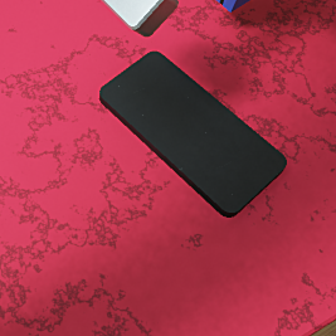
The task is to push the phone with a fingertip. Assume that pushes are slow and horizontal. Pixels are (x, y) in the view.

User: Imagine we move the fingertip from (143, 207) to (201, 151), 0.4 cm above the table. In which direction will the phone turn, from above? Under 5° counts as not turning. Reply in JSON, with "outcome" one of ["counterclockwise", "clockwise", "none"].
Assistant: {"outcome": "counterclockwise"}
